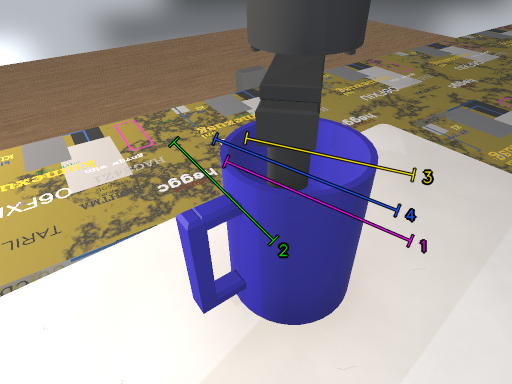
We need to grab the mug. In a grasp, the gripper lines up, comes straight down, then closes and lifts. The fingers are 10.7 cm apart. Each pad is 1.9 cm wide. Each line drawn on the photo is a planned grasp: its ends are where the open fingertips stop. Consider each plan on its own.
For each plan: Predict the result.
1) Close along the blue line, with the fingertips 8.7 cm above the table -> It's held firmly, and lifts cleanly.
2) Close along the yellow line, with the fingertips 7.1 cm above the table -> It slips out as the fingers close.
